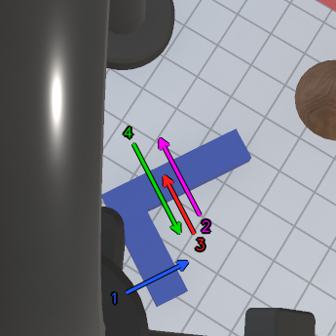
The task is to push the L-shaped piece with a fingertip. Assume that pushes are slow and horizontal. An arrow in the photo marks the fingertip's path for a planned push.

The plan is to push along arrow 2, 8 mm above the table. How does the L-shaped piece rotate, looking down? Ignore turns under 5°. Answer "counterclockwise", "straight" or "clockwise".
counterclockwise
